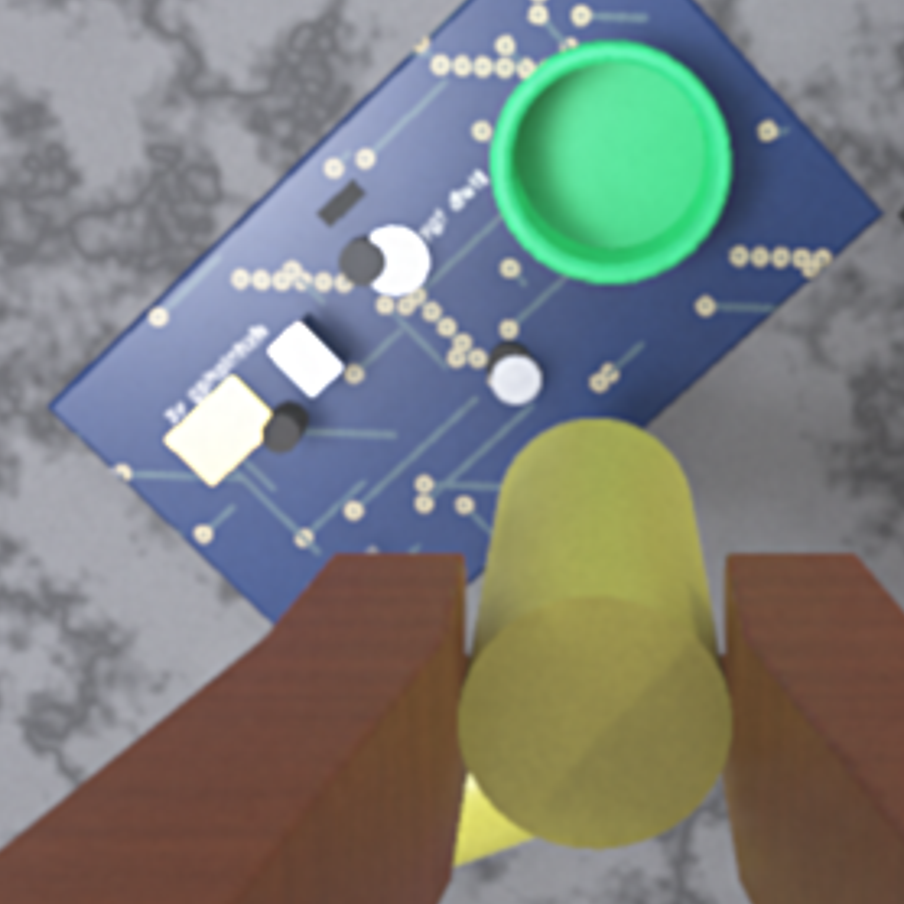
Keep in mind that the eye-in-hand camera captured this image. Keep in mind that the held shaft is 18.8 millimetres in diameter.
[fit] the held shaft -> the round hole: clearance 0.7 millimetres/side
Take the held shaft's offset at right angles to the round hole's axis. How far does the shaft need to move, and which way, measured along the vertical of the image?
32 mm toward the top

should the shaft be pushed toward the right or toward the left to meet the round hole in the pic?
toward the right
